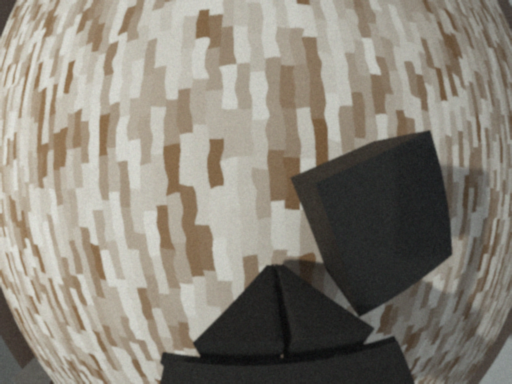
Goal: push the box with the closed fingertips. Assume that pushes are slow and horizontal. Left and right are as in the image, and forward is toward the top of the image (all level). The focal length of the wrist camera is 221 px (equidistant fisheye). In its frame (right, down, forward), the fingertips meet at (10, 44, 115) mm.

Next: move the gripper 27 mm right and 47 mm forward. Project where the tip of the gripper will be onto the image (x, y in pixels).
(326, 185)

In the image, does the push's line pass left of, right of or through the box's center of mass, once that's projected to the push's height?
Left of it

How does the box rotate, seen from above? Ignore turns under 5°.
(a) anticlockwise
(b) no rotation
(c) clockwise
c
